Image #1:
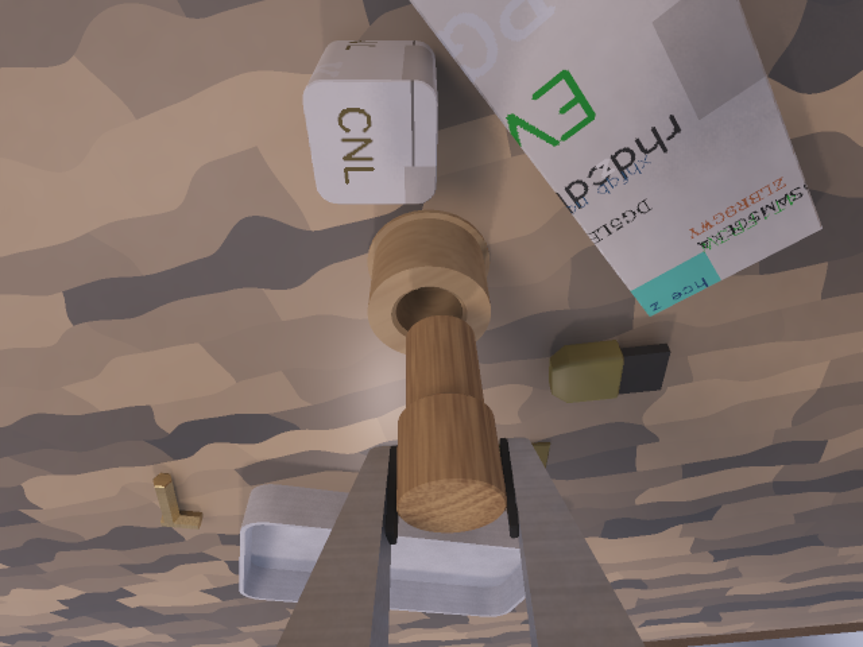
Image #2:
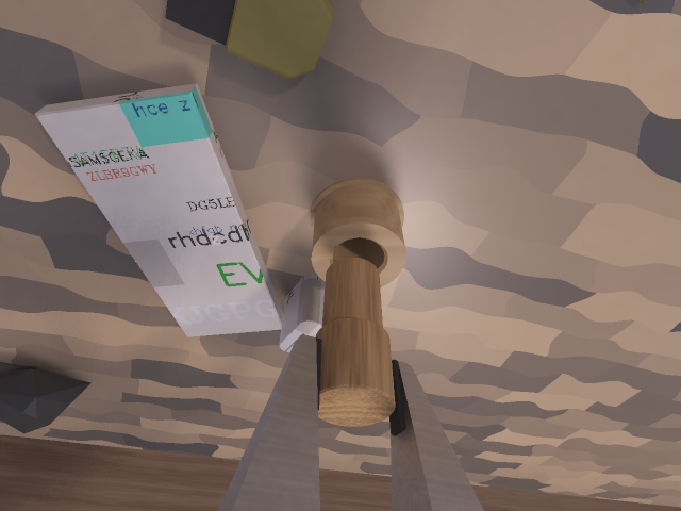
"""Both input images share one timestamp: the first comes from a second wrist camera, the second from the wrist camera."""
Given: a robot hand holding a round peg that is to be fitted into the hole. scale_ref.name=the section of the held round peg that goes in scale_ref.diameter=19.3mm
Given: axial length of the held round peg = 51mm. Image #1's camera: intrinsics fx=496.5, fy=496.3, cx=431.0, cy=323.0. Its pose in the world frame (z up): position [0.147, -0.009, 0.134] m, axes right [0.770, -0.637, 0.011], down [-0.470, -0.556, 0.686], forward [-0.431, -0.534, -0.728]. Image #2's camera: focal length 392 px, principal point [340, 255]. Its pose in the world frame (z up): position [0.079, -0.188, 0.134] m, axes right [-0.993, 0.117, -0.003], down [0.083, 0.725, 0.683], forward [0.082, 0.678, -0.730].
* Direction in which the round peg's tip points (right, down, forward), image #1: [-0.04, -0.68, 0.73]

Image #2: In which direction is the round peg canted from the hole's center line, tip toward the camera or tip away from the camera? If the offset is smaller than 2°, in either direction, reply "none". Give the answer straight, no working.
none
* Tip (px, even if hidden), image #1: [440, 335]
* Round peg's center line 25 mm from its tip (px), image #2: [352, 329]

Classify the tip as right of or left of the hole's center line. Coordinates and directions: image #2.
Left
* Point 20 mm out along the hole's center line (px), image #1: [429, 367]
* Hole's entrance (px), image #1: [429, 316]
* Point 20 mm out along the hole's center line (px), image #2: [360, 300]
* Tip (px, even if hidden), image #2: [352, 273]
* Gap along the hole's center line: 8.5 mm

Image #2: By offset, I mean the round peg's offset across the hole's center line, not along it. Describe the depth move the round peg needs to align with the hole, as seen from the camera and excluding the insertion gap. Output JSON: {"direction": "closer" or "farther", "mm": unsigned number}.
{"direction": "farther", "mm": 1.6}

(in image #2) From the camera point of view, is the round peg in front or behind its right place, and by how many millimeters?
In front, 1.6 mm

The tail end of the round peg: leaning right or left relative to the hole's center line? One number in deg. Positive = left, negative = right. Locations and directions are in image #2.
1
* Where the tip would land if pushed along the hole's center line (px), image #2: [352, 257]
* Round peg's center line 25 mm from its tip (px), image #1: [445, 407]
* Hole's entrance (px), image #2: [358, 259]
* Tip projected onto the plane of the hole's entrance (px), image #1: [439, 315]
